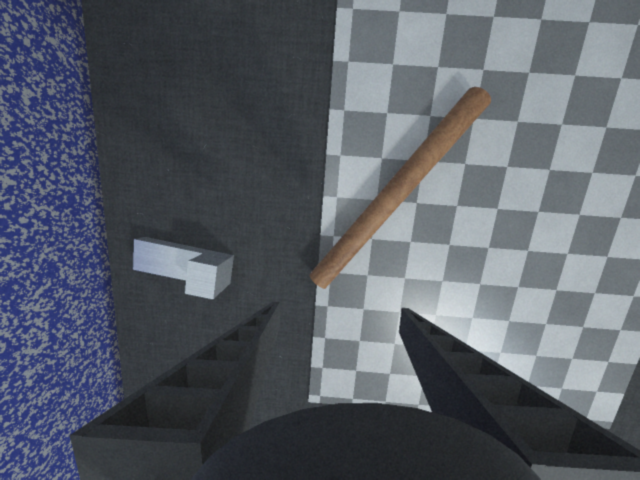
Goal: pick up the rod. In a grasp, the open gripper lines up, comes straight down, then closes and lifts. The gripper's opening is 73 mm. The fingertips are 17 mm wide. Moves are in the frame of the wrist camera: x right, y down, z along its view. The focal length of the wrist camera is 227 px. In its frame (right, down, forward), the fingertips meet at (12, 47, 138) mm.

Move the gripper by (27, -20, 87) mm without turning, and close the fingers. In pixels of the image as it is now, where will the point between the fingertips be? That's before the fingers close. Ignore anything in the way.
(359, 267)

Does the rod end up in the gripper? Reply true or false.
false
